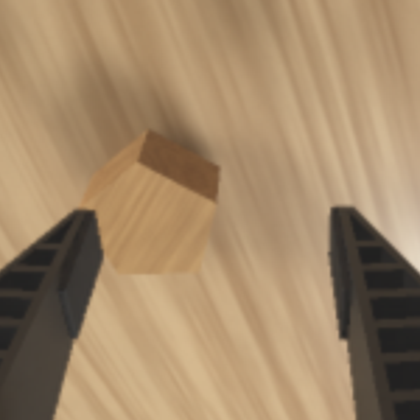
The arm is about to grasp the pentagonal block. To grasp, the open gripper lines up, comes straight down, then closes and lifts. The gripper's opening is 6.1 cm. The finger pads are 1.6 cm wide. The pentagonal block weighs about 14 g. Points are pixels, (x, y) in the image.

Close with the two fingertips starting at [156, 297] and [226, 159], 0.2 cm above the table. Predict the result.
It's held firmly, and lifts cleanly.
